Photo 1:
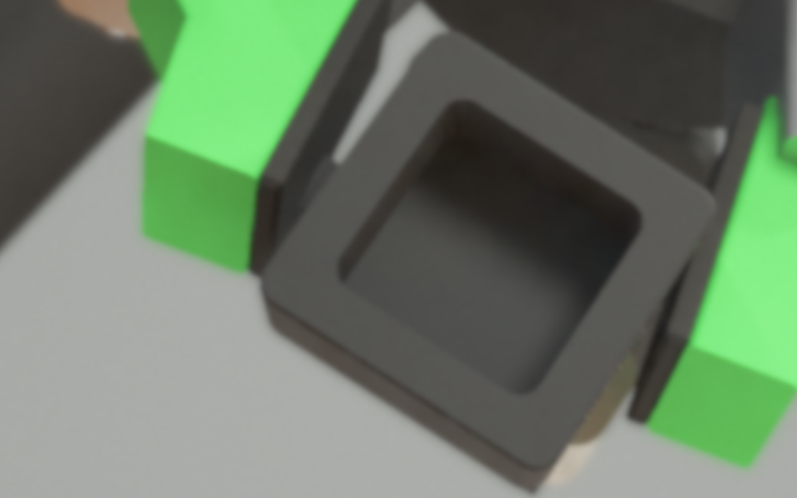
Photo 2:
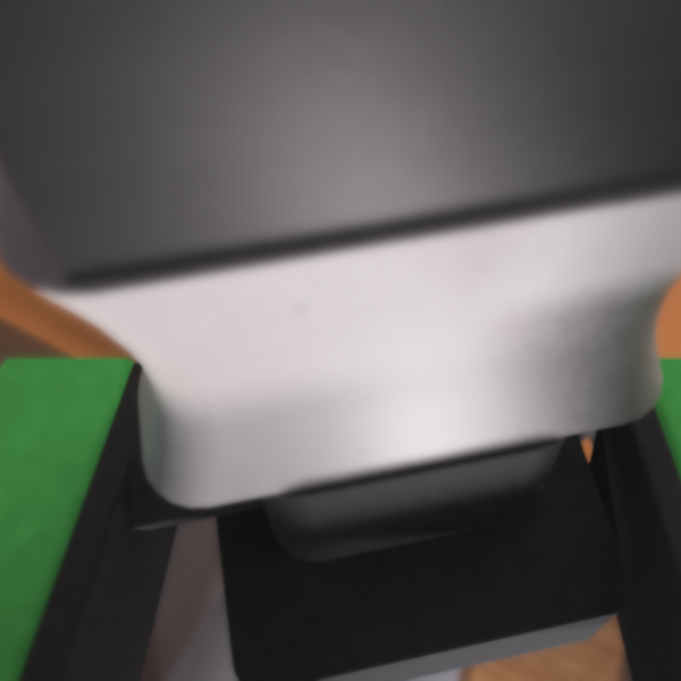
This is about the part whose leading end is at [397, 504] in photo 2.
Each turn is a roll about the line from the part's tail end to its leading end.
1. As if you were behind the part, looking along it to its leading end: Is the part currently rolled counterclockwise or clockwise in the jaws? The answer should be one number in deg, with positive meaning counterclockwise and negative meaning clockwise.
12
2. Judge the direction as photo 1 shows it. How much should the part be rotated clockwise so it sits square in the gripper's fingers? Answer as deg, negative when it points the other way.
-12
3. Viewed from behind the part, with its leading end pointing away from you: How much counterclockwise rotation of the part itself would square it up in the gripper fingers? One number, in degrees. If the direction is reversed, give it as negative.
-12
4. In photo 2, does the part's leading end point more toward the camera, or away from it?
Away
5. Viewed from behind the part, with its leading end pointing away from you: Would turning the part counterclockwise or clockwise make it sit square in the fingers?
Clockwise
